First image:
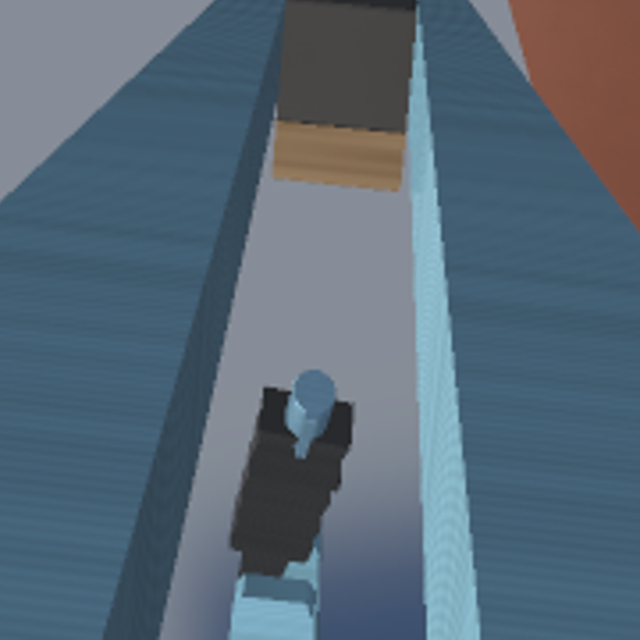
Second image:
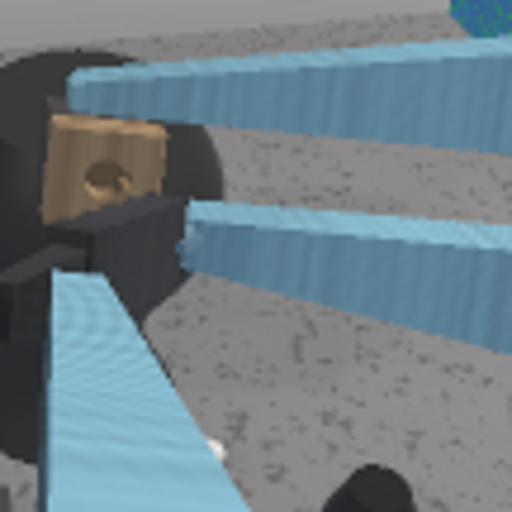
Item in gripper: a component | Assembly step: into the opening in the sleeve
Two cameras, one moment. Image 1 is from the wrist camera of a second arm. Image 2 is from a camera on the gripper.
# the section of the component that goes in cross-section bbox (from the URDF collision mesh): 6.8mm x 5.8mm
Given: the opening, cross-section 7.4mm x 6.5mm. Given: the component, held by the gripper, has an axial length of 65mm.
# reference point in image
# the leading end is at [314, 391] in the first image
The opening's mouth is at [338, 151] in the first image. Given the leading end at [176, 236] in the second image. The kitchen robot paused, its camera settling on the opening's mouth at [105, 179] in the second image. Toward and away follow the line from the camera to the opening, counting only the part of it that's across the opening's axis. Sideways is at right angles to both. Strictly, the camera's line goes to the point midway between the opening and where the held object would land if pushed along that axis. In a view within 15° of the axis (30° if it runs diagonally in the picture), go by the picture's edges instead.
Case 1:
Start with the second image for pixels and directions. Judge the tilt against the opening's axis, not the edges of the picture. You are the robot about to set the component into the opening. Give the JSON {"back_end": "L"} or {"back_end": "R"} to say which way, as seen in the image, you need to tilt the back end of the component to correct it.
{"back_end": "R"}
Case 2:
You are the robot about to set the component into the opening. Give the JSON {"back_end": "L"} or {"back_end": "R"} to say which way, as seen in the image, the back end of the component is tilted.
{"back_end": "L"}
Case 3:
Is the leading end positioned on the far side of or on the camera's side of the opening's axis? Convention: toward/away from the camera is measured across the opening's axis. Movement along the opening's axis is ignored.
far side
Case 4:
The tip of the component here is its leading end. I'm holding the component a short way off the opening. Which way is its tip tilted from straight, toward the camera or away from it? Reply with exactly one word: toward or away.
away
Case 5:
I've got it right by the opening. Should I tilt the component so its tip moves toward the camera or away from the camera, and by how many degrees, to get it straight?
Tip toward the camera, 19°
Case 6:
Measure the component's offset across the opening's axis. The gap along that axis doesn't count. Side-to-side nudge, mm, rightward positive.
-6.0 mm
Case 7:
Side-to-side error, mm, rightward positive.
6.0 mm
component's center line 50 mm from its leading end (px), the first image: [265, 549]
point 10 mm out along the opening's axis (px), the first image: [332, 220]
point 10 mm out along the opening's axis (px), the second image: [112, 195]
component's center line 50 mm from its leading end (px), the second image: [51, 288]
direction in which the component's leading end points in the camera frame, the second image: [0.38, 0.00, 0.93]
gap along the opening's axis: 30.5 mm
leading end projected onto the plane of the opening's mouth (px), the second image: [148, 181]
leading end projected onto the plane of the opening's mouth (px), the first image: [334, 177]
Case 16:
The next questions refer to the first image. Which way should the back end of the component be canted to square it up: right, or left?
It should be canted right.
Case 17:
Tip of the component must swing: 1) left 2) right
1
